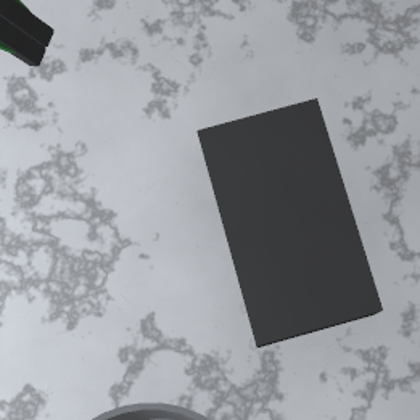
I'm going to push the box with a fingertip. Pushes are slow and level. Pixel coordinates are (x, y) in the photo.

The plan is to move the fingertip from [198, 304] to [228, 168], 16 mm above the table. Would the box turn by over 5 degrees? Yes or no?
Yes
